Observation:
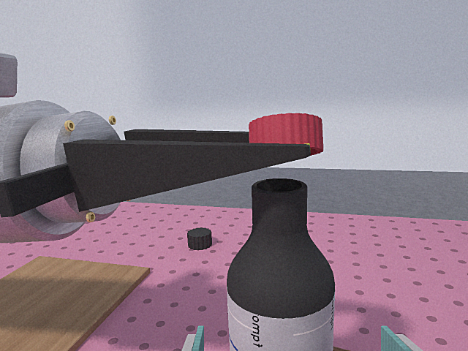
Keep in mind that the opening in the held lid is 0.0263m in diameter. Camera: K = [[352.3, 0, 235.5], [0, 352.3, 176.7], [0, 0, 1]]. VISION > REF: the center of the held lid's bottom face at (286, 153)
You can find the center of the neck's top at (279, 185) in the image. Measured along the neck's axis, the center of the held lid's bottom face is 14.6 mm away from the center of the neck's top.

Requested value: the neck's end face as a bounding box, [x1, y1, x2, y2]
[252, 178, 306, 192]
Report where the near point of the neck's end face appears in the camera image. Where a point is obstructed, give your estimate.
(278, 193)
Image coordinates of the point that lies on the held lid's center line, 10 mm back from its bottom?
(285, 130)
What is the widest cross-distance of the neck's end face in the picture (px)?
54 px
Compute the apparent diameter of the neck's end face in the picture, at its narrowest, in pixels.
15 px
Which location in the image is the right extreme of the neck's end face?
(306, 185)
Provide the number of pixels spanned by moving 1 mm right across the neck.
2.3
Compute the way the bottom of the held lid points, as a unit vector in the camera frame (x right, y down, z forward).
[0.03, 0.99, -0.10]
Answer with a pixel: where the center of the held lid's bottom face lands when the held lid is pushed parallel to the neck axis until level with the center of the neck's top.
(286, 185)
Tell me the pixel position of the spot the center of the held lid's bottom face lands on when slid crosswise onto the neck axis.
(278, 152)
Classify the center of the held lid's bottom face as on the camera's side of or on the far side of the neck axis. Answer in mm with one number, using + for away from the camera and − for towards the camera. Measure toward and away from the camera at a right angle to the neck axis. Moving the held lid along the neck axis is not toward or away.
-1
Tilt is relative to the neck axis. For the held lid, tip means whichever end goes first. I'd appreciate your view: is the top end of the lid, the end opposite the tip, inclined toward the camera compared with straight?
No
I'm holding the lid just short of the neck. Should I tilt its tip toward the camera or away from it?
Away from the camera.
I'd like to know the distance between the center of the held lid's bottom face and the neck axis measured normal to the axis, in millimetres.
3 mm
